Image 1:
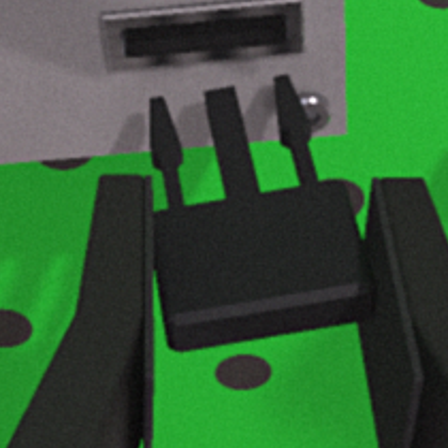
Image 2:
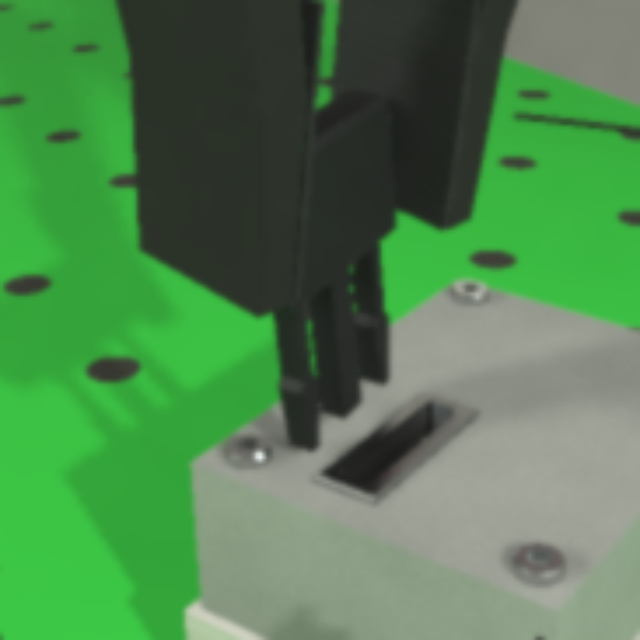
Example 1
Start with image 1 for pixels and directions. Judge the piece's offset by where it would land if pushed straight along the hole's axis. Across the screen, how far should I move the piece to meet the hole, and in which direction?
1.6 mm to the left
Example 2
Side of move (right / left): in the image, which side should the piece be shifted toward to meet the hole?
Left
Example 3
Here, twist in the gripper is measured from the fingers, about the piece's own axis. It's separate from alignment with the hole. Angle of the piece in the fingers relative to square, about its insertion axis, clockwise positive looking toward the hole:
-8°
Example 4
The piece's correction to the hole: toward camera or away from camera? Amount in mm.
Toward camera, 8.8 mm.
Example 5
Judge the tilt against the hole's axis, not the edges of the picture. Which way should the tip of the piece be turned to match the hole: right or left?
Right
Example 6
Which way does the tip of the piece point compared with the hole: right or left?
Left
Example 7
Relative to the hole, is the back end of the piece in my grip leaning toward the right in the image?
Yes
